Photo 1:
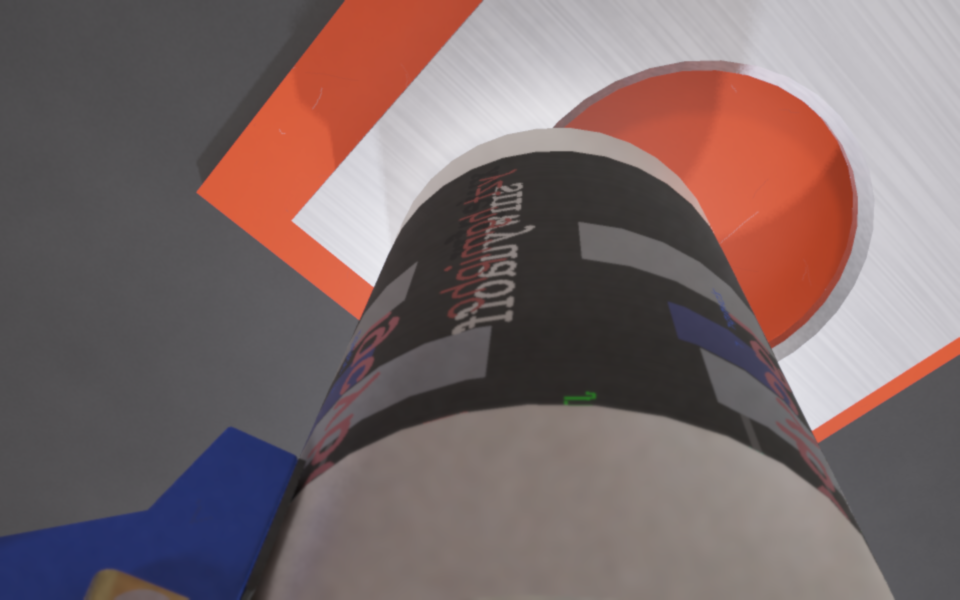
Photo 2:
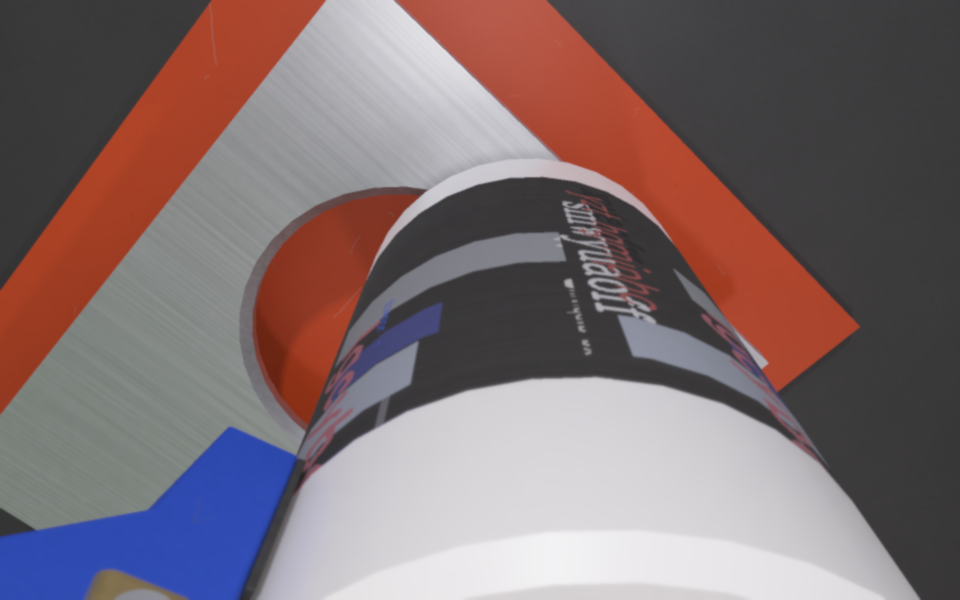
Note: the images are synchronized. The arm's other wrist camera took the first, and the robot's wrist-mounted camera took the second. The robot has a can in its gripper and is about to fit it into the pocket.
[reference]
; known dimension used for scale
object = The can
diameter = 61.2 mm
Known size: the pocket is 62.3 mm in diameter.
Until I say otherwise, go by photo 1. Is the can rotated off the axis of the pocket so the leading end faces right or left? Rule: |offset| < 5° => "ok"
ok
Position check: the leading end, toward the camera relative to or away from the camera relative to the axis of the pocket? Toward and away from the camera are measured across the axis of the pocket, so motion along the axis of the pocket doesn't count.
Away
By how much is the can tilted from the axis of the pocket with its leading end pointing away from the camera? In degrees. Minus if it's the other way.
0
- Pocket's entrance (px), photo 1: (683, 245)
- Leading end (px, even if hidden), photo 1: (551, 282)
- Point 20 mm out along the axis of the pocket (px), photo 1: (704, 297)
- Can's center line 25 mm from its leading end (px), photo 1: (552, 353)
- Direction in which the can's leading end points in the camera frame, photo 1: [0.08, -0.48, 0.87]
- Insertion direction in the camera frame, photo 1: [0.07, -0.49, 0.87]
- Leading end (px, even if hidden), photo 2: (524, 311)
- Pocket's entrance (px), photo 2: (404, 347)
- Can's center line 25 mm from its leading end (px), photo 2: (531, 374)
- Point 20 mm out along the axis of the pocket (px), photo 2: (391, 399)
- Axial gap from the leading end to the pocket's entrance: 0 mm
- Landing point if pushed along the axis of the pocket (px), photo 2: (524, 310)
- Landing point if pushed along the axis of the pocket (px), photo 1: (551, 281)
